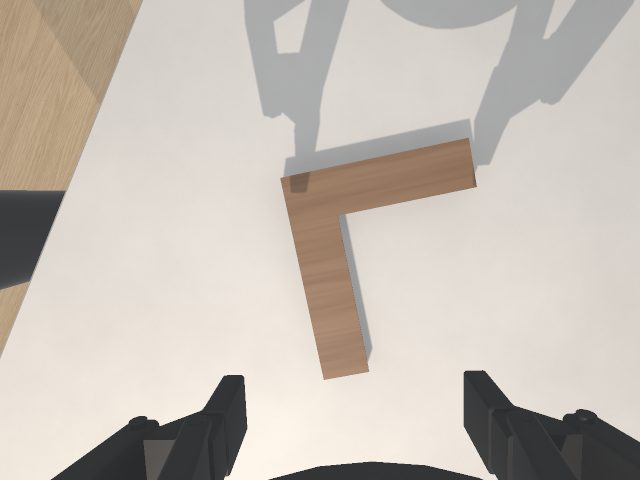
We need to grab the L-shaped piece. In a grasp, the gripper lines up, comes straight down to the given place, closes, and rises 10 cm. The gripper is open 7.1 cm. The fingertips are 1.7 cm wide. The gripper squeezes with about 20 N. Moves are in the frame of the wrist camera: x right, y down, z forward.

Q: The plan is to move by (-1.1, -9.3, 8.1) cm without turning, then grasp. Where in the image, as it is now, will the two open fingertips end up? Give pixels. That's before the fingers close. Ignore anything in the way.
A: (252, 166) and (387, 161)

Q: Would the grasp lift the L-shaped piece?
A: No.

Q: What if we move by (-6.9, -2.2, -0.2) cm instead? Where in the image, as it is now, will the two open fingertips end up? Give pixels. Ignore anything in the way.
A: (34, 337) and (249, 332)

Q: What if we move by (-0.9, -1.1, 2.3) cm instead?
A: (234, 352) and (419, 348)

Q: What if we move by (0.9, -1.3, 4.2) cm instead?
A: (284, 333) and (450, 329)
